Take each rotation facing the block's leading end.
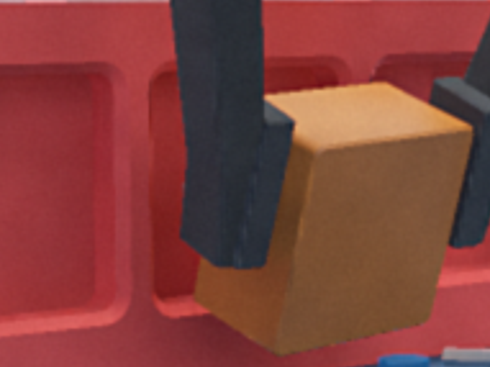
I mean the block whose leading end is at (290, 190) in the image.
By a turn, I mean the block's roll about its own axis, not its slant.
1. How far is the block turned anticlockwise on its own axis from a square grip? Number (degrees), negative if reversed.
-0.1
